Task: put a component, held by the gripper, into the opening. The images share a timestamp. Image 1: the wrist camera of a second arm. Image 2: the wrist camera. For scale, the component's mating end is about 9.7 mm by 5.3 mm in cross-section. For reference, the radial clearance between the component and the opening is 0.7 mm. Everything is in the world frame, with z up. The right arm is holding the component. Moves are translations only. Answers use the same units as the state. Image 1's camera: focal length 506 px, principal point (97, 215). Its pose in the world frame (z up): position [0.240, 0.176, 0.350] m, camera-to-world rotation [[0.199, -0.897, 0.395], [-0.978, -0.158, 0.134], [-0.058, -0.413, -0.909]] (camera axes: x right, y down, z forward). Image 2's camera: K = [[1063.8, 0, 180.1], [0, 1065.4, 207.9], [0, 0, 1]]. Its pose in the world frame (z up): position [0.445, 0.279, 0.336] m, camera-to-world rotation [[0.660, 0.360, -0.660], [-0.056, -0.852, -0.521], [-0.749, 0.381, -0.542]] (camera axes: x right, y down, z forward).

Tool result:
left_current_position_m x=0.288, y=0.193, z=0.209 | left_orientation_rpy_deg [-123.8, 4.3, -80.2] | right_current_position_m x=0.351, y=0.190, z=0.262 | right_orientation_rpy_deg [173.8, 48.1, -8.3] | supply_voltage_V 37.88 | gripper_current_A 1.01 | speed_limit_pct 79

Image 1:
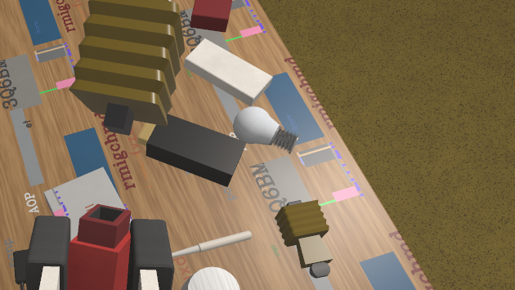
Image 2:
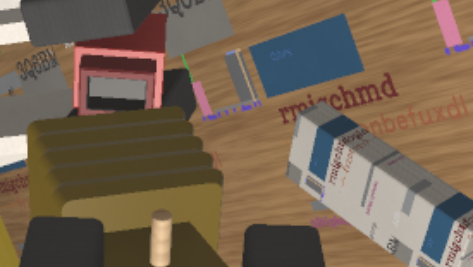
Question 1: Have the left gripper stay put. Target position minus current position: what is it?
x=0.000, y=0.000, z=0.000
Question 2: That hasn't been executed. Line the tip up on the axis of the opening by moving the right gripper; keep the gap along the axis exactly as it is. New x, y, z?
x=0.352, y=0.190, z=0.261
